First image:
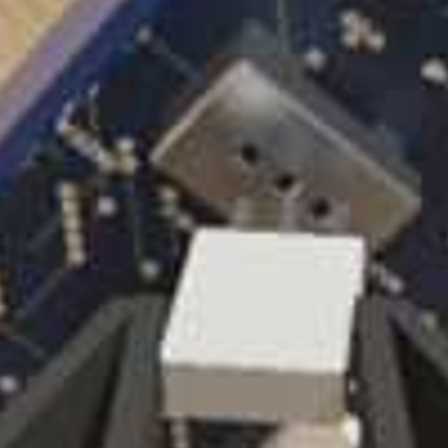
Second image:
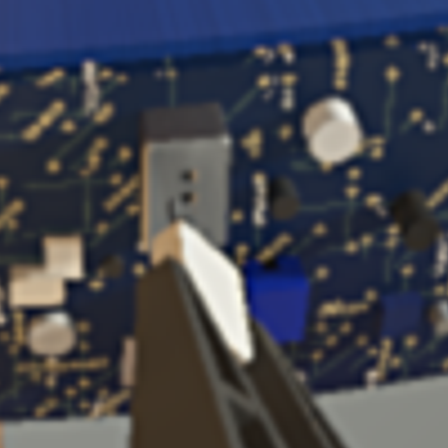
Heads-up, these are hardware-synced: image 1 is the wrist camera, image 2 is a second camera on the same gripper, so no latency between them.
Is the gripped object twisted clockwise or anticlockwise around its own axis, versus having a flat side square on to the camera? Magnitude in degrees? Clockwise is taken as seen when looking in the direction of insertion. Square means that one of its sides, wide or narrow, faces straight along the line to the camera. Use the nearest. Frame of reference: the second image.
33 degrees anticlockwise
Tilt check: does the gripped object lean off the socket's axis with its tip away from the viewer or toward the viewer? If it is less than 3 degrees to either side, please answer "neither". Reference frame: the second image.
neither
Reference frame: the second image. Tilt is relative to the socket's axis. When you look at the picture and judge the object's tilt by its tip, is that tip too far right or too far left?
The tip is too far right.
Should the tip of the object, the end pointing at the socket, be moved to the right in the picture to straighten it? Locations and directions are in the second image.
No
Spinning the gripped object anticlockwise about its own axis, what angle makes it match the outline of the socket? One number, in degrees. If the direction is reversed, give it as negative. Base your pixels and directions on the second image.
-40
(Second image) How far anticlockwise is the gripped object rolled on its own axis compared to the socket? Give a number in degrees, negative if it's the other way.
40
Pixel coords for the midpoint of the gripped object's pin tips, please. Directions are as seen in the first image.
(291, 208)
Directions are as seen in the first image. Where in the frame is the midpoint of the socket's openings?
(286, 184)
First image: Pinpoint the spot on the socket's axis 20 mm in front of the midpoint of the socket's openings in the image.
(265, 321)
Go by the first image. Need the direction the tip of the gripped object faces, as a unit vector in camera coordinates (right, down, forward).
[0.09, -0.42, 0.90]
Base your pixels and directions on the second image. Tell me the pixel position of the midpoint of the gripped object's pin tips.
(190, 217)
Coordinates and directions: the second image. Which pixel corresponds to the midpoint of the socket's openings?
(186, 199)
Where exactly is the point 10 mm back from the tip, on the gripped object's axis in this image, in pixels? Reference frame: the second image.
(196, 266)
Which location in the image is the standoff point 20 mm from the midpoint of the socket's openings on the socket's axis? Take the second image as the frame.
(207, 300)
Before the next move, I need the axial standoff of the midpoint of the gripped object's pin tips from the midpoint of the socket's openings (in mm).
3.0
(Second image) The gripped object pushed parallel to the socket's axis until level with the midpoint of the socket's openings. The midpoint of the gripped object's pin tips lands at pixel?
(187, 203)
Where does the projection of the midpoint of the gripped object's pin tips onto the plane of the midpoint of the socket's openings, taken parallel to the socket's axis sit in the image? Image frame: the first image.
(294, 190)
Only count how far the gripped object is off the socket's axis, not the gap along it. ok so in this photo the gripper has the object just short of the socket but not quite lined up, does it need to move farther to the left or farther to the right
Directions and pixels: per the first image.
farther to the left
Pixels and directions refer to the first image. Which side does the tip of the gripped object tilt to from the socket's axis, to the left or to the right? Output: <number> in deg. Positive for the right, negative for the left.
2
